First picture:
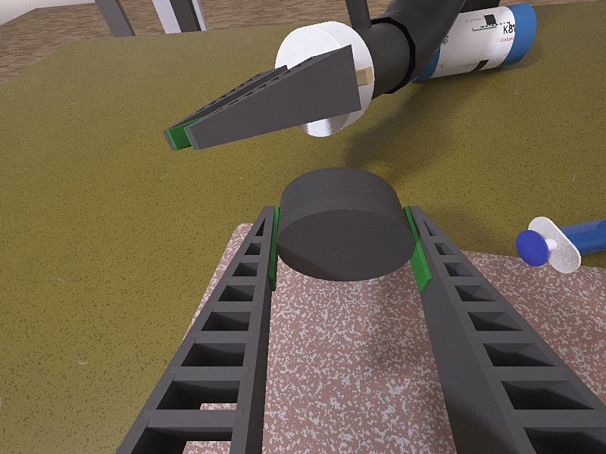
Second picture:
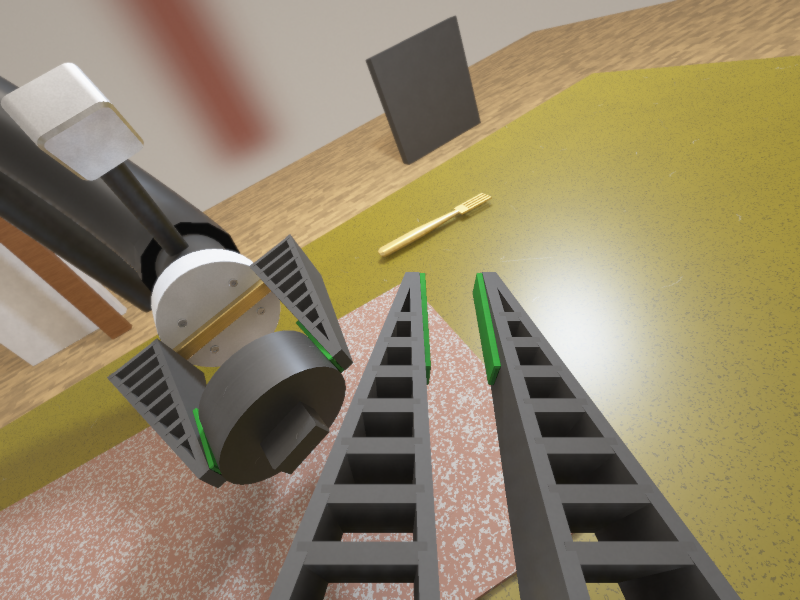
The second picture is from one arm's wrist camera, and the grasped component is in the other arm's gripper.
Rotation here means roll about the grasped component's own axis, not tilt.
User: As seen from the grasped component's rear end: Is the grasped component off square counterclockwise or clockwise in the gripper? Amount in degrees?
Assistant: Clockwise, 7°
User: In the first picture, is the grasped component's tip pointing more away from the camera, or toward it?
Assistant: Away
